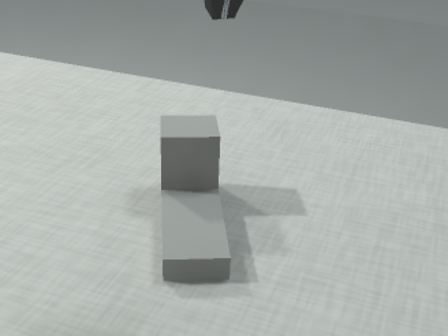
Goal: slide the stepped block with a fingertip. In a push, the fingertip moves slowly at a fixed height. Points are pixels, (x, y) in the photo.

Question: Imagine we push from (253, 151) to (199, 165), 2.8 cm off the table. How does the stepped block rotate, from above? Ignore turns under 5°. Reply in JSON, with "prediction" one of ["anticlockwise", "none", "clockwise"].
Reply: {"prediction": "anticlockwise"}
